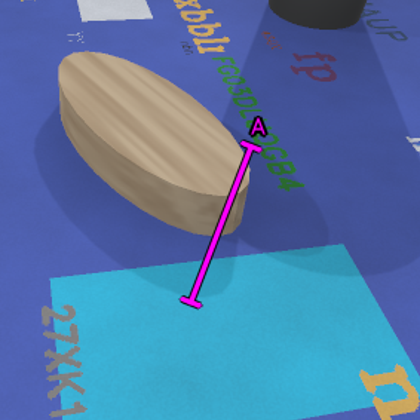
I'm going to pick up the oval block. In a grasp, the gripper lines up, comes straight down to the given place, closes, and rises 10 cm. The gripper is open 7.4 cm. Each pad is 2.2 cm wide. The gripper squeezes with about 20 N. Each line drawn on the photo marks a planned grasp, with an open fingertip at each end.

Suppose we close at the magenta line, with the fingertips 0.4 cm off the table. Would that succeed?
No
